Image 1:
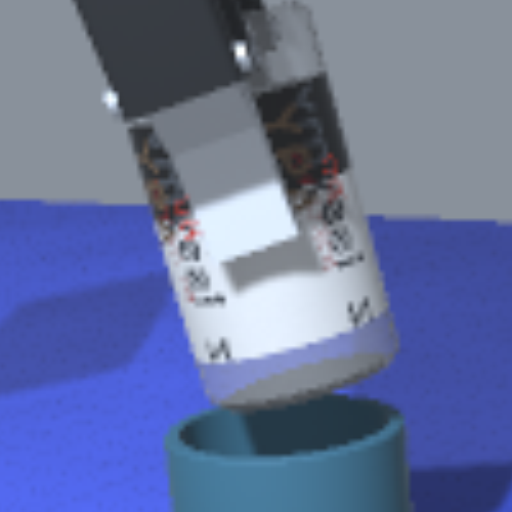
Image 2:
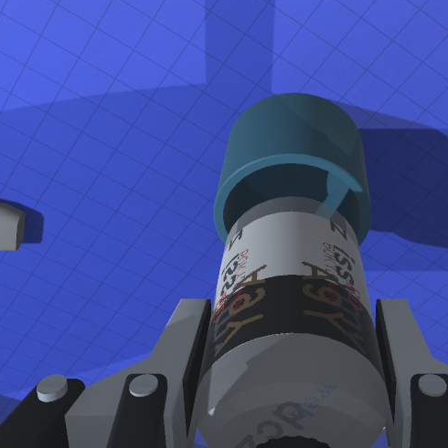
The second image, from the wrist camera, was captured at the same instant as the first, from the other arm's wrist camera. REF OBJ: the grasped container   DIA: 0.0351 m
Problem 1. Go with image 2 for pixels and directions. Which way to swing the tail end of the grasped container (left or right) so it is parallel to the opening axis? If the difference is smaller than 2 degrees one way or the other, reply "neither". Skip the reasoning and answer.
neither
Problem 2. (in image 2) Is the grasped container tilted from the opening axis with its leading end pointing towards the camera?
No
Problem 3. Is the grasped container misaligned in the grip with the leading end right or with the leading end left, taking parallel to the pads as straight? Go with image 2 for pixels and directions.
Left
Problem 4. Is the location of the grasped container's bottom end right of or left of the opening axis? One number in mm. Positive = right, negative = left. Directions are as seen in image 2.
+0.2
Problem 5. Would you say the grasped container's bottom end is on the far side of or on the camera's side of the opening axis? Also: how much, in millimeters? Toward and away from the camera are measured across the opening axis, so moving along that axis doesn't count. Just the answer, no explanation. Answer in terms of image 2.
Far side, 4.5 mm
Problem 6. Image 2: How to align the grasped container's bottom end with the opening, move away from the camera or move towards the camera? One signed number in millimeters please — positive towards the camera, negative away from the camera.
+4.5
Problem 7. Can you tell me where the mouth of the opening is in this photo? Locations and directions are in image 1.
(284,425)
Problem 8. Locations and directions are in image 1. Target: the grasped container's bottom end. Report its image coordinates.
(306,381)
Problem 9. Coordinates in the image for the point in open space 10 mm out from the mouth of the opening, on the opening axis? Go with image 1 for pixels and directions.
(279,370)
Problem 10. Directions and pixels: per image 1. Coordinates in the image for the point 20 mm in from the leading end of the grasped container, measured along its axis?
(275,272)
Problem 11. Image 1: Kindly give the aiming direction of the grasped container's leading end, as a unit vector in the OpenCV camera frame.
[0.26, 0.93, 0.25]
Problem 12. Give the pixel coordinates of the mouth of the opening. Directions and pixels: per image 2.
(292,219)
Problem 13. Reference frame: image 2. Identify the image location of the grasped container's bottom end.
(291,251)
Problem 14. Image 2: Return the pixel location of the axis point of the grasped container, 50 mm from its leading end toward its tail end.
(292,408)
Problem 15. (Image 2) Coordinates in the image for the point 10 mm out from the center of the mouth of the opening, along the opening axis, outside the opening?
(291,245)
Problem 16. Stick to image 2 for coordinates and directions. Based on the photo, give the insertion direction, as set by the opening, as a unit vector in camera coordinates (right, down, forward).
[0.00, -0.52, 0.85]
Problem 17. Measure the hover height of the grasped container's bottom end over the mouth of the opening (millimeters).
7.7 mm
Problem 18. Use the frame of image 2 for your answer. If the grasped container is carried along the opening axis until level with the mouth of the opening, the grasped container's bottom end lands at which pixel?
(292,231)
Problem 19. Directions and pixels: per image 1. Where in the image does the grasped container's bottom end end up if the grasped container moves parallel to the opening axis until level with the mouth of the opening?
(309,423)
